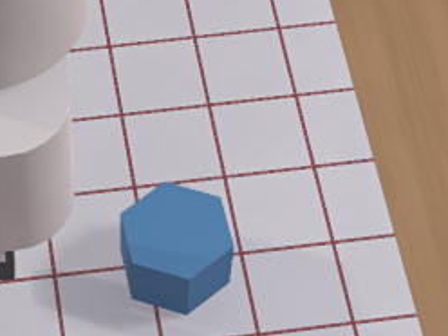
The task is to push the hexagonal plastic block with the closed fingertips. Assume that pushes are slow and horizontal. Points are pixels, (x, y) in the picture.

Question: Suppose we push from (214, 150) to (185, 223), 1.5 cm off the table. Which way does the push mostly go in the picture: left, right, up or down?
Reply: down

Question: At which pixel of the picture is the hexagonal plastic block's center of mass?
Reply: (175, 248)

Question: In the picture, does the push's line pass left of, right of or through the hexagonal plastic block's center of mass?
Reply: Through it

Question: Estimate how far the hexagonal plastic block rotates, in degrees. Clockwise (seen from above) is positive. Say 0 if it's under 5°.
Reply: 0
